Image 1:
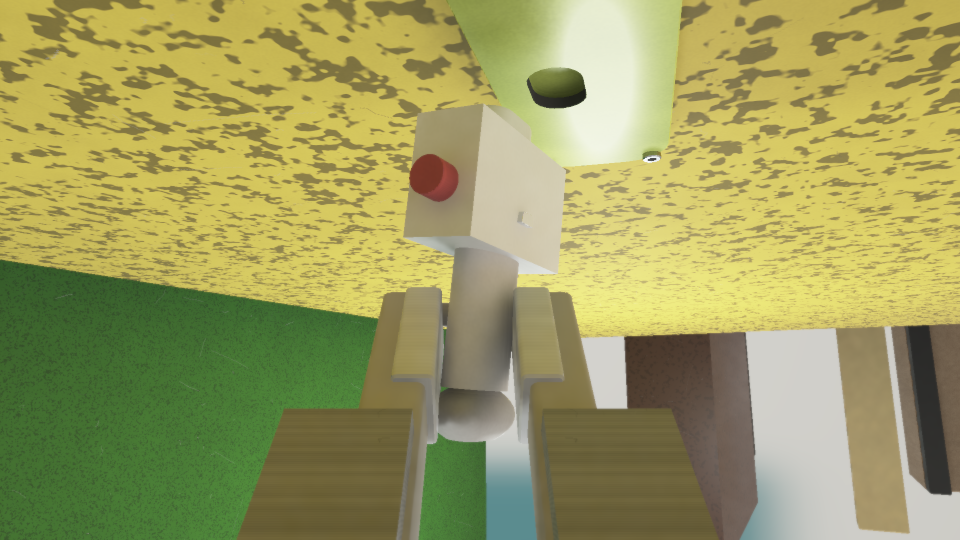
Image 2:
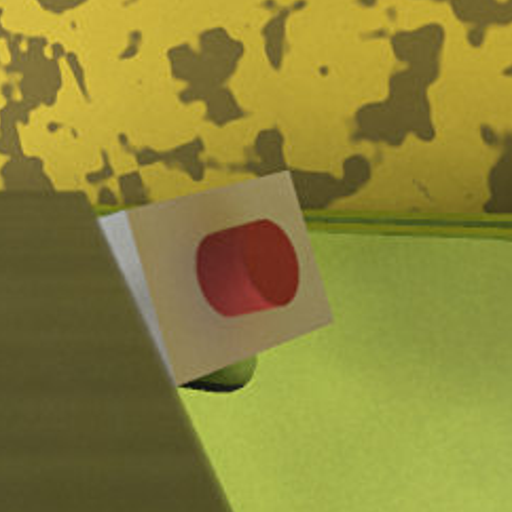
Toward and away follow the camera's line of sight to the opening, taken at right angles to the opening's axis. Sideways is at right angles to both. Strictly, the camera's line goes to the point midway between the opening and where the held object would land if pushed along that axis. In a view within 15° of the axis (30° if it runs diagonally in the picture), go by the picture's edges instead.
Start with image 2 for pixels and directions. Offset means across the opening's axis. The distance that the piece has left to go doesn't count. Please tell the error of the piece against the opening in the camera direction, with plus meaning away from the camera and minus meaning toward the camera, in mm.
-14.1 mm
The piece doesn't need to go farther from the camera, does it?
Yes, it does.
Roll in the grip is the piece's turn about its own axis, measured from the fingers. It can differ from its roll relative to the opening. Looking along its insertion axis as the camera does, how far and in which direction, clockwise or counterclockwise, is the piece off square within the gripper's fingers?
It's 30° counterclockwise off square in the fingers.
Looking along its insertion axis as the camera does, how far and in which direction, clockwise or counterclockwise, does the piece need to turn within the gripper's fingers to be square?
It needs to turn 30° clockwise in the fingers.
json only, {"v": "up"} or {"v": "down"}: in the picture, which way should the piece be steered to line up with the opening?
{"v": "down"}
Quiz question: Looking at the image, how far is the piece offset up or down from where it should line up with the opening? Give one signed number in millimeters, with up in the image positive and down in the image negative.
+7.4 mm
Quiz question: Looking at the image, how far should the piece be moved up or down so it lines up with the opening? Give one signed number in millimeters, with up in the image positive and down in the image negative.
-7.4 mm
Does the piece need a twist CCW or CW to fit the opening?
It needs a 15° twist CW.
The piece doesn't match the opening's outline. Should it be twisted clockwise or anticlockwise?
clockwise
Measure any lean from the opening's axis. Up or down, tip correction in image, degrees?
Up 5°
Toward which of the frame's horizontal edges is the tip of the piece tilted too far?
Toward the bottom edge
